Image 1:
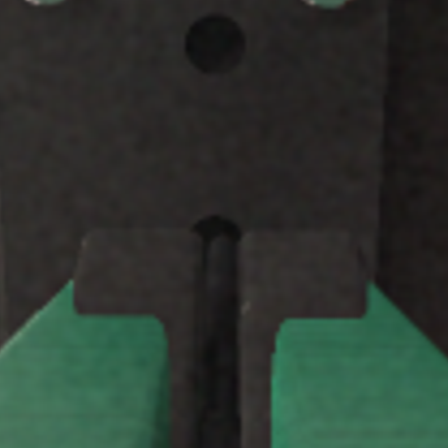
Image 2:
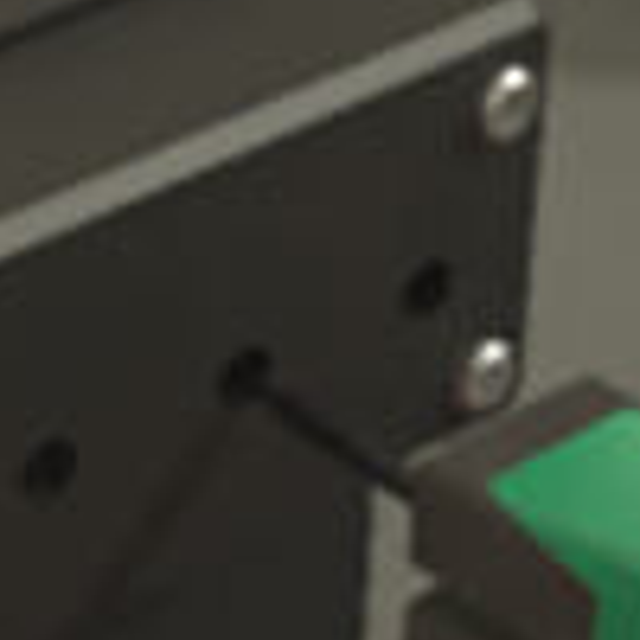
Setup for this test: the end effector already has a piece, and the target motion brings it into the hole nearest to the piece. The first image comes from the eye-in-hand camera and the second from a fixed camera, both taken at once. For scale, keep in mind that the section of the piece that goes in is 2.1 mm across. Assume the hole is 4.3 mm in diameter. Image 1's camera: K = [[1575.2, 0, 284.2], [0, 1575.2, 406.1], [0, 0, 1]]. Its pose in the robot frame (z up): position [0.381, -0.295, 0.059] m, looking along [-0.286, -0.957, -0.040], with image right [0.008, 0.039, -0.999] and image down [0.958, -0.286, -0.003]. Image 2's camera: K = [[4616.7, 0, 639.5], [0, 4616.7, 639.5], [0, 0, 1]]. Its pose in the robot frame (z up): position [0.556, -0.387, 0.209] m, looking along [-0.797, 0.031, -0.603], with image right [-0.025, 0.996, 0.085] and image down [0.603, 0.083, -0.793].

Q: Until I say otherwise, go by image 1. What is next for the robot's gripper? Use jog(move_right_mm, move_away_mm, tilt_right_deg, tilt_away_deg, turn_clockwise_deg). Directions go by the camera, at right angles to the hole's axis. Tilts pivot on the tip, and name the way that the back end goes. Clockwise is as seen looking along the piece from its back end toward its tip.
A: jog(-0.6, 0.7, 0, 0, 0)
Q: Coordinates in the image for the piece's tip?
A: (222, 235)
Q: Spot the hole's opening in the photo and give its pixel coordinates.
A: (214, 243)
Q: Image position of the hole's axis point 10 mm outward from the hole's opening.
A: (214, 293)
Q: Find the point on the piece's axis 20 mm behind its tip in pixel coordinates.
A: (221, 344)
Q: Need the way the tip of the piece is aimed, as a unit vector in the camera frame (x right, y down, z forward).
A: [-0.03, -0.43, 0.90]
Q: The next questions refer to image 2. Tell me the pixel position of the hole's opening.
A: (243, 379)
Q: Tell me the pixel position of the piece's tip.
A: (253, 384)
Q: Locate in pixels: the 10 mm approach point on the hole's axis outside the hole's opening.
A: (363, 457)
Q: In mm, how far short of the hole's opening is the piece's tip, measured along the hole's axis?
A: 0.2 mm
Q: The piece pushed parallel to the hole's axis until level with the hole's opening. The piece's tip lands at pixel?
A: (251, 383)
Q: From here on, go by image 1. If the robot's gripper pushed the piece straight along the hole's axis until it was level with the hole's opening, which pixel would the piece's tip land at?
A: (222, 235)
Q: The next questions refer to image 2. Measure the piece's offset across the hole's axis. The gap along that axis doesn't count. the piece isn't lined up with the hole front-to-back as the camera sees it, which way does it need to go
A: forward, toward the camera
